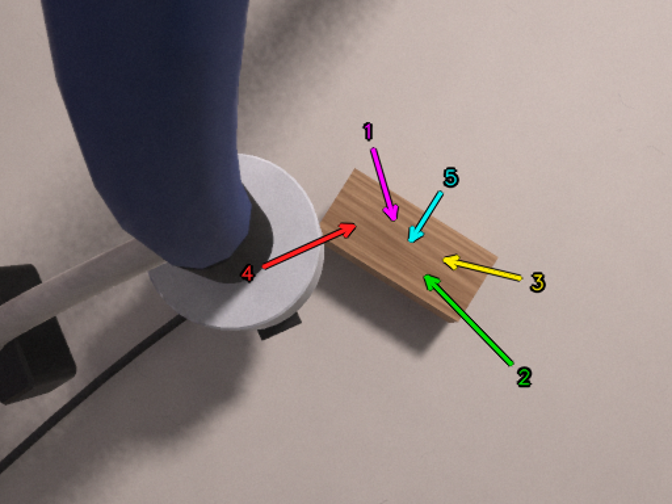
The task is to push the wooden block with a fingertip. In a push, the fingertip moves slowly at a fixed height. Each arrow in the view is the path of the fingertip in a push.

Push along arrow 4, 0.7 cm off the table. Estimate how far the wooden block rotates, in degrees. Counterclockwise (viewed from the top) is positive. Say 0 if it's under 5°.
-22
